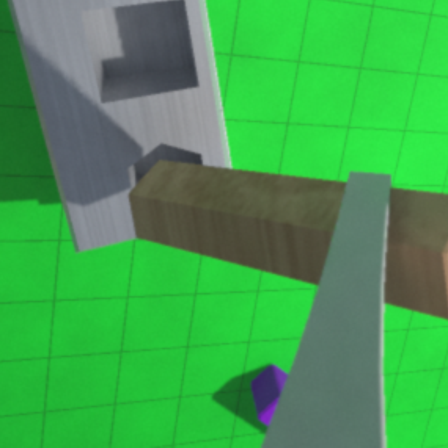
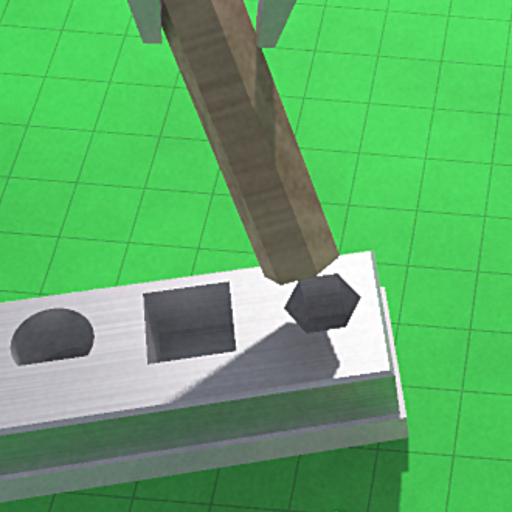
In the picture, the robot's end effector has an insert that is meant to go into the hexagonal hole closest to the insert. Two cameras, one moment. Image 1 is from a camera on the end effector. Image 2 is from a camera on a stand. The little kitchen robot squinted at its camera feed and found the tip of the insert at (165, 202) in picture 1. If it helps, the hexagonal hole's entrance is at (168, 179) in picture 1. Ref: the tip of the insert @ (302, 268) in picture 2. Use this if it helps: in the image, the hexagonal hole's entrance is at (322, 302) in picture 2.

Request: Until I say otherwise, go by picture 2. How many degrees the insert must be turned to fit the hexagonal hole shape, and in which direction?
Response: 4° counterclockwise
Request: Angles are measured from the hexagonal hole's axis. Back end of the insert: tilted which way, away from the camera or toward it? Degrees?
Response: Away from the camera, 34°
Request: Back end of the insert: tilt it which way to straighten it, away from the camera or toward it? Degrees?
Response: Toward the camera, 34°
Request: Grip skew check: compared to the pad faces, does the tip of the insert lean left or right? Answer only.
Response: right
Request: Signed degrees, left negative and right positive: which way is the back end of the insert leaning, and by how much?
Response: -9°
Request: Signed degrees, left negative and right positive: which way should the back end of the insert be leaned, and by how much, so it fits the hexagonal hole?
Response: +9°
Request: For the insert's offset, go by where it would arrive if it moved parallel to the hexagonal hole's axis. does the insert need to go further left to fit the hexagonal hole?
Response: no
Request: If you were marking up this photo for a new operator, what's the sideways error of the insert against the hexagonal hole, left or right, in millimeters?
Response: Left, 3.9 mm
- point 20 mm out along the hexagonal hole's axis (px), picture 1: (171, 210)
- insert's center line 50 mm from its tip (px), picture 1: (286, 224)
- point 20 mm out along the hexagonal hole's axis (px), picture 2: (315, 266)
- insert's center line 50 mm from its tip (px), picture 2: (243, 116)
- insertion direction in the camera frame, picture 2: [-0.04, 0.50, 0.87]
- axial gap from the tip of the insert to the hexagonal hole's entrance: 21.1 mm
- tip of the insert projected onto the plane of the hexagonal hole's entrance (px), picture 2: (311, 307)
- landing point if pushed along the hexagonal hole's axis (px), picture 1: (162, 169)
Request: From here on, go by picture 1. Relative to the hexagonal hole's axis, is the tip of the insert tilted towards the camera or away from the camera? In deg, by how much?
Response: away, 16°
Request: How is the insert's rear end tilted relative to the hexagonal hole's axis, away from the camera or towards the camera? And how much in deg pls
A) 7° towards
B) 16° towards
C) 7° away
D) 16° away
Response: B
